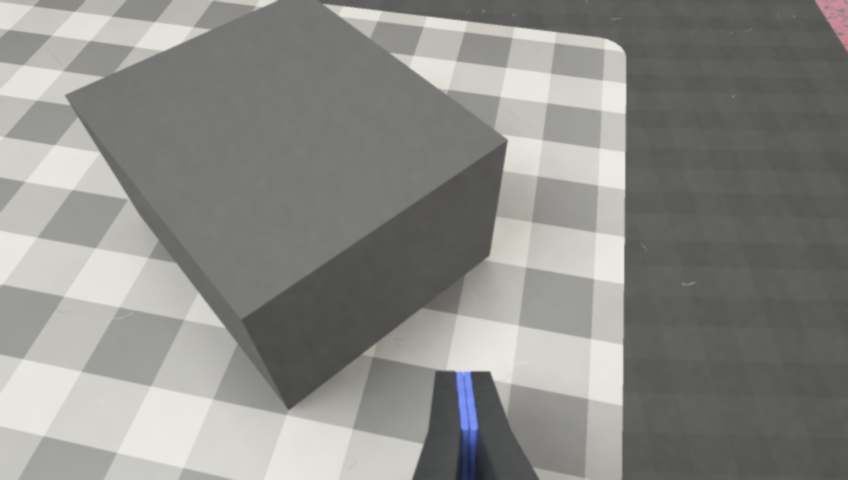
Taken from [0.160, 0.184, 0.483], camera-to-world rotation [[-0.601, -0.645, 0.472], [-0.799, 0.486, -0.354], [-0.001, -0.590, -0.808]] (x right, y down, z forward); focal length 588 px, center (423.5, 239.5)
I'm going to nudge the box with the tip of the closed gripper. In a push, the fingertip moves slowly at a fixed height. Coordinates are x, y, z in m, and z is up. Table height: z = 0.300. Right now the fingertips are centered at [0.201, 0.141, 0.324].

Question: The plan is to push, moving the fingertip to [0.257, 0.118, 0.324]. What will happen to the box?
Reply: It slides, and turns counterclockwise by about 10° (seen from above).

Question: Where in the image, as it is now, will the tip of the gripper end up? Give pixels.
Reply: [408, 236]

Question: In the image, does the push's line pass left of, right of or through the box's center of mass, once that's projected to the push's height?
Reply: Right of it
